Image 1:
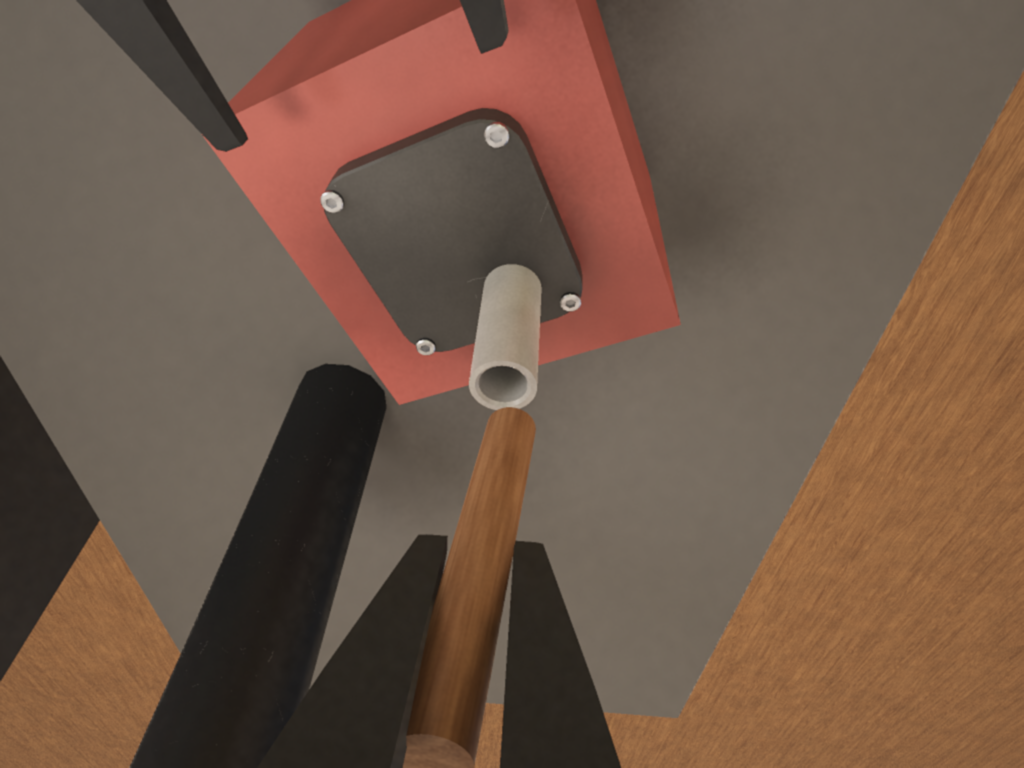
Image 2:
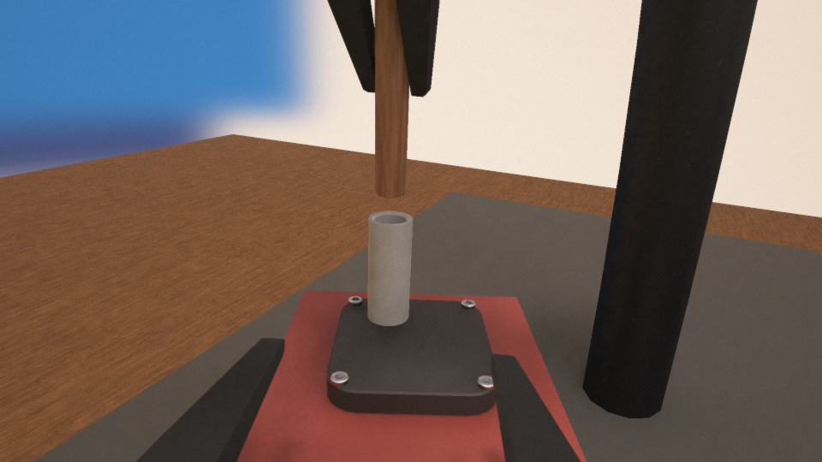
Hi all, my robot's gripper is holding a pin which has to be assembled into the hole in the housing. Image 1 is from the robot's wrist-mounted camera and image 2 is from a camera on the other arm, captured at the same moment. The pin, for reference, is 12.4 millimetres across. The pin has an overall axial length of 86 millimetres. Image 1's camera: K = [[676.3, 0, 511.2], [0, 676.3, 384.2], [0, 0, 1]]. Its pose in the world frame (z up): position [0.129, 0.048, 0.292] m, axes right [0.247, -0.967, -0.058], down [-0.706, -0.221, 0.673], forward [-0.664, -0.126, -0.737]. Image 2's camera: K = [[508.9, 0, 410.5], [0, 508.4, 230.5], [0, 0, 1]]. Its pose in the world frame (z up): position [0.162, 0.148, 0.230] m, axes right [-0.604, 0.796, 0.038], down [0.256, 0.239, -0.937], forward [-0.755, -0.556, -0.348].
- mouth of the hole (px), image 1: (502, 386)
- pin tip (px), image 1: (511, 427)
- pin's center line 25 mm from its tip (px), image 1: (496, 491)
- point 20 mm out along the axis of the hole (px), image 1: (497, 443)
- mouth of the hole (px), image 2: (390, 217)
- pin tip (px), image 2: (390, 190)
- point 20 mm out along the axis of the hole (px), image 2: (392, 168)
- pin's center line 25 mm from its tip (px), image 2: (391, 132)
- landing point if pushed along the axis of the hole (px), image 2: (390, 213)
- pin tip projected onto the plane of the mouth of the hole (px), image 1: (513, 401)
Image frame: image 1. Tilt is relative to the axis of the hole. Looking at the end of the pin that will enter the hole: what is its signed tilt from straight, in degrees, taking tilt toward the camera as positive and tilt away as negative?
-11°
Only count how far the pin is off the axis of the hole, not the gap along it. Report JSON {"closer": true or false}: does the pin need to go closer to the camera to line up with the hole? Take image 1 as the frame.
{"closer": true}
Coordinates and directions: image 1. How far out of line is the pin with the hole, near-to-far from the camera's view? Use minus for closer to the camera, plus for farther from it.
+5 mm
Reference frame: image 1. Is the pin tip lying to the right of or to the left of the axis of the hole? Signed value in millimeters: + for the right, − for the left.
3
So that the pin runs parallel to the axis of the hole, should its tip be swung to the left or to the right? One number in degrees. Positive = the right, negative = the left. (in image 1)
-5
